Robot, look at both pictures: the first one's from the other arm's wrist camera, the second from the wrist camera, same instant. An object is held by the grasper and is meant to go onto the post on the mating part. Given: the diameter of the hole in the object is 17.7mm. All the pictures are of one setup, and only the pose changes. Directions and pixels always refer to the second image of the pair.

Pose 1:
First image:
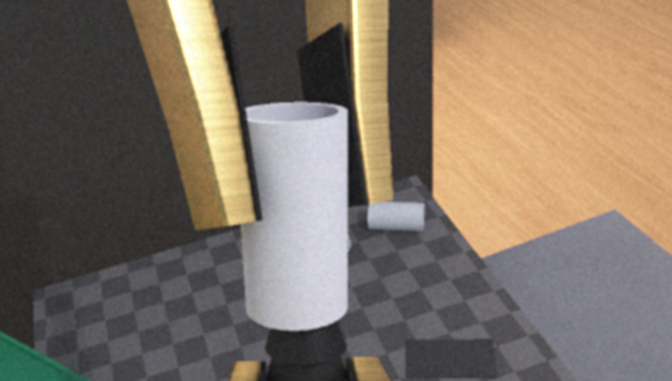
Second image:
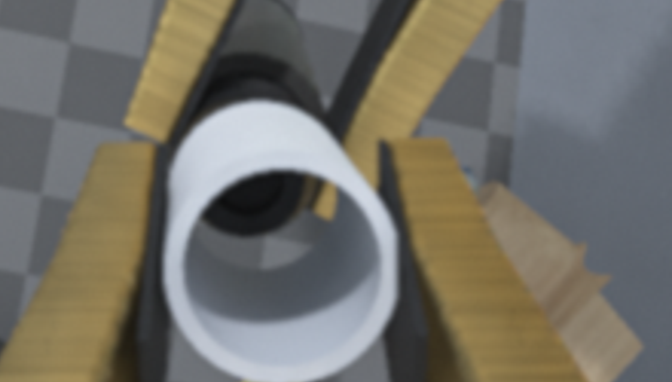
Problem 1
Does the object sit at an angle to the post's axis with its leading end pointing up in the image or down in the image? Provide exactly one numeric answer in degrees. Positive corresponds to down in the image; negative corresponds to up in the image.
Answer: 4.0
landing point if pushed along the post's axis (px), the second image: (259, 188)
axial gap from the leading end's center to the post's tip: 2.1 mm

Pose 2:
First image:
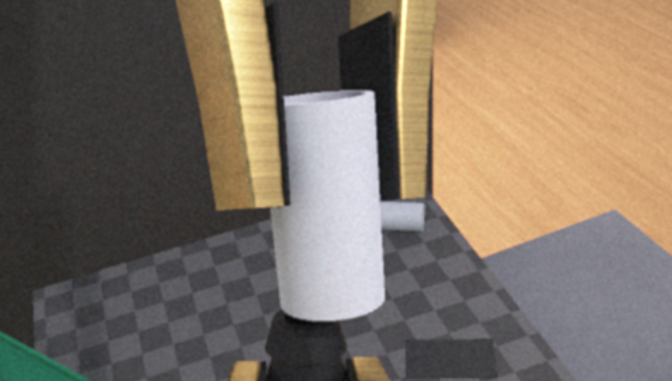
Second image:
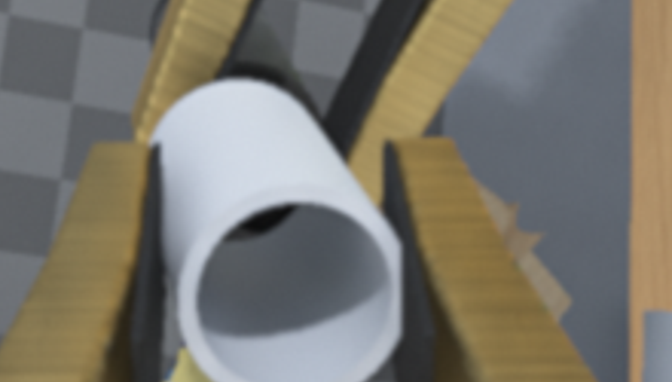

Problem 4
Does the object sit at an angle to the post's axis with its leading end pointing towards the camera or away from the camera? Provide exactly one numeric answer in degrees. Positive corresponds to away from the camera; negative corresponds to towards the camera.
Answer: -2.3
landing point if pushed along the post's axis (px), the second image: (232, 158)
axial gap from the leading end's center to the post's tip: 4.6 mm
